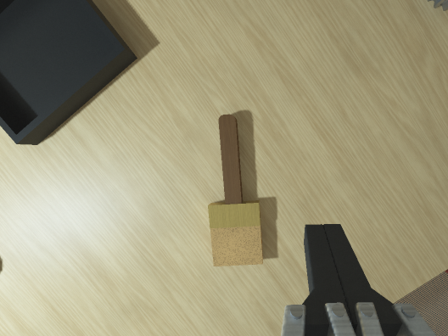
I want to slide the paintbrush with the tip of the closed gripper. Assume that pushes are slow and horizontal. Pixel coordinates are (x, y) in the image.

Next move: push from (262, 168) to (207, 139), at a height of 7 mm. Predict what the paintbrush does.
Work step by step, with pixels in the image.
In the image, it goes mostly left.
The center of mass is at (234, 208).
The push's line passes above the center of mass.
Pushing left, above the center of mass, turns it counterclockwise.
Answer: It slides, and turns counterclockwise by about 25° (seen from above).
